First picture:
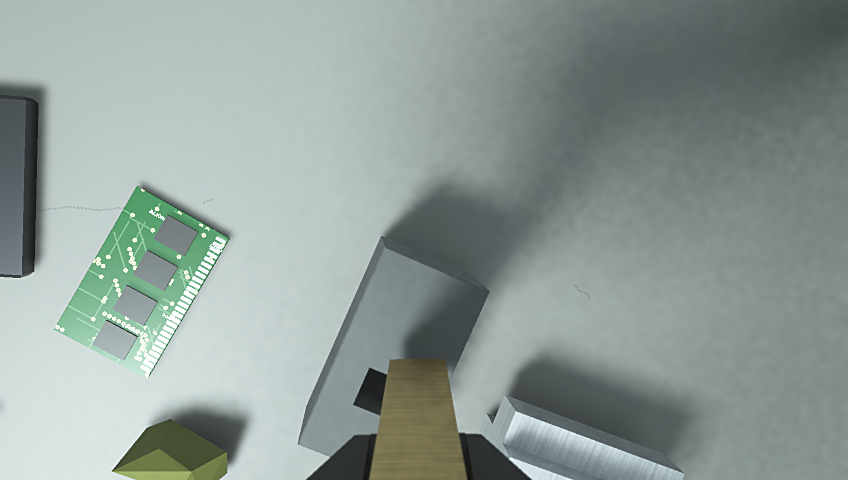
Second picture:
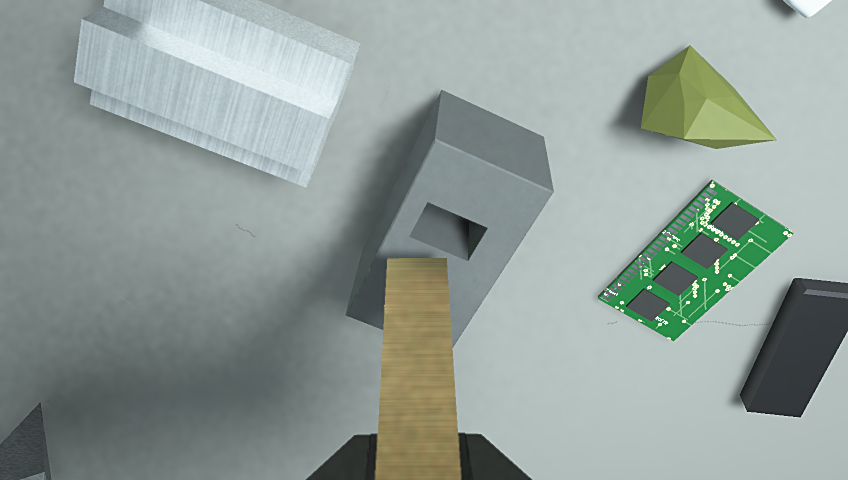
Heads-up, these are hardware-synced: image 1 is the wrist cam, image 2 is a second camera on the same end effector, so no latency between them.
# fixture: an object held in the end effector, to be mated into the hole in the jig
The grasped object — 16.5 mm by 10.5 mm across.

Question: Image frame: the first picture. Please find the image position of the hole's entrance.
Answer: (389, 397)
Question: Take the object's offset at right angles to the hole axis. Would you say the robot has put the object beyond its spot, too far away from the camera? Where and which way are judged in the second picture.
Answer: Yes
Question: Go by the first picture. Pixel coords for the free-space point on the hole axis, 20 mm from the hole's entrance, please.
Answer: (391, 420)
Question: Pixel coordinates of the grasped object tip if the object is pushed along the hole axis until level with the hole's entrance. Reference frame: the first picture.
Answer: (415, 368)
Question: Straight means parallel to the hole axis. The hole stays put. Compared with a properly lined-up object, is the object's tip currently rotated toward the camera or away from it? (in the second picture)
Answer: The tip is rotated 2° toward the camera.
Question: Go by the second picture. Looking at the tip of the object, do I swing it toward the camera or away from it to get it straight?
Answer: Away
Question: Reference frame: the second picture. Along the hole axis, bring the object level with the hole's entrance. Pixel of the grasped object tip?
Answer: (419, 256)
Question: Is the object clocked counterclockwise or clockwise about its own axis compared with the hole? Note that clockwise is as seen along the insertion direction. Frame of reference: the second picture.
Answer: counterclockwise
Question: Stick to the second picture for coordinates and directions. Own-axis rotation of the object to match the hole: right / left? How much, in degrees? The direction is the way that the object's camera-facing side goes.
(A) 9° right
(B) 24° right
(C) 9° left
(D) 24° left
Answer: B
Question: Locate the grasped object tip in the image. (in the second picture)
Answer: (417, 273)
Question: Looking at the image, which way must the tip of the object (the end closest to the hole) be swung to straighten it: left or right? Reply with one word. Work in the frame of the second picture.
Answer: right
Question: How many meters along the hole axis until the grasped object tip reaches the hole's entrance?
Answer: 0.0082 m
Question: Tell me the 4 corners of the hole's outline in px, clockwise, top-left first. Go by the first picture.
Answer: (369, 367), (425, 389), (408, 427), (352, 404)
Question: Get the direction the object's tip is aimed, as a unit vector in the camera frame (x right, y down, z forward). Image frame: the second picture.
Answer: [-0.01, -0.57, 0.82]
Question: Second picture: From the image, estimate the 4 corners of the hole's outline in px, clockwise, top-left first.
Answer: (427, 201), (488, 227), (468, 261), (409, 236)
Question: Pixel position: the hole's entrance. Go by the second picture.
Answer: (448, 232)
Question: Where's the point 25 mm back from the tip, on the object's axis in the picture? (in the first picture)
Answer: (417, 401)
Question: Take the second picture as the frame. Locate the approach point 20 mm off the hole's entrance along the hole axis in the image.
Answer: (445, 273)
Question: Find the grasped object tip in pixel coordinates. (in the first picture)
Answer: (417, 376)
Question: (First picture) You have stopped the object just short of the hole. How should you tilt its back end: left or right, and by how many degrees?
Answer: Right, 4°
